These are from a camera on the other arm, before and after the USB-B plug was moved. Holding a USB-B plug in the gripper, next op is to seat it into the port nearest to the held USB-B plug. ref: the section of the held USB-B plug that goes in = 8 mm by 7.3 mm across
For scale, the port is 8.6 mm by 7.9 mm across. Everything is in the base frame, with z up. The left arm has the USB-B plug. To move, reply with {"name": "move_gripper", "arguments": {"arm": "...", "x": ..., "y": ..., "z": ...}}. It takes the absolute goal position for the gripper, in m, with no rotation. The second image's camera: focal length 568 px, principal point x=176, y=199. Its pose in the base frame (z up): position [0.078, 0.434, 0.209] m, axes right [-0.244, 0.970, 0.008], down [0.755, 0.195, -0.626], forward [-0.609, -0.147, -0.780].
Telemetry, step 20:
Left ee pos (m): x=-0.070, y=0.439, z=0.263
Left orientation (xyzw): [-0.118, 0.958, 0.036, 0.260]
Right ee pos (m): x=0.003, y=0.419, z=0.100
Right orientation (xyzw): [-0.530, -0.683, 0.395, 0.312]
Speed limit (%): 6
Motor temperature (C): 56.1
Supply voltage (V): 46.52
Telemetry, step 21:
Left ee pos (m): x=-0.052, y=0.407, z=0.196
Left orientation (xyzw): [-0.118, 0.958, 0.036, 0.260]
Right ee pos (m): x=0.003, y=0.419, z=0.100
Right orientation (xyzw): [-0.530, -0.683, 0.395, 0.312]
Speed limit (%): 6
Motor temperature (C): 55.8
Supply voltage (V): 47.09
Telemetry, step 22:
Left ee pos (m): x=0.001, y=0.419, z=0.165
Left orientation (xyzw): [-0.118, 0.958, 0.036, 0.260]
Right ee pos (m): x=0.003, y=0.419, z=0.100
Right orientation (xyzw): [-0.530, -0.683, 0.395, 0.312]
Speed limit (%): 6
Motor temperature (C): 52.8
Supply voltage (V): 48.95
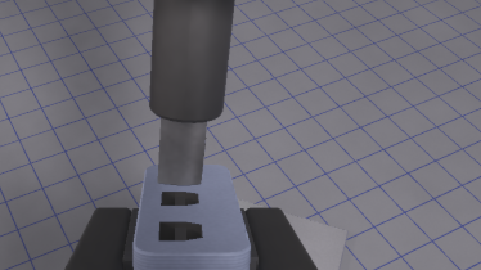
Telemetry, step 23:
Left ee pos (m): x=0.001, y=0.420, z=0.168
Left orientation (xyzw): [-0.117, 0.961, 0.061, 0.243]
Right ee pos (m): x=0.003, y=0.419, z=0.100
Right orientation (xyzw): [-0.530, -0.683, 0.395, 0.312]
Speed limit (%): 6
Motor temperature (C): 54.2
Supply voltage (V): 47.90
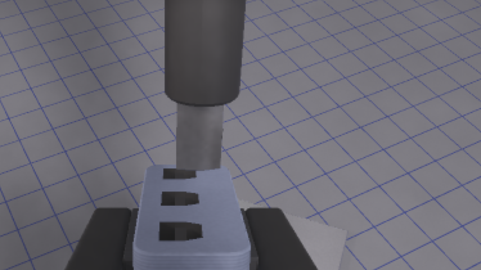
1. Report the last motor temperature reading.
54.2 C
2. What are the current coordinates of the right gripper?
x=0.003, y=0.419, z=0.100
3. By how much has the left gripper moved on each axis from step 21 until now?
x=0.053, y=0.013, z=-0.028
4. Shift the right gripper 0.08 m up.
{"name": "move_gripper", "arguments": {"arm": "right", "x": 0.003, "y": 0.419, "z": 0.180}}
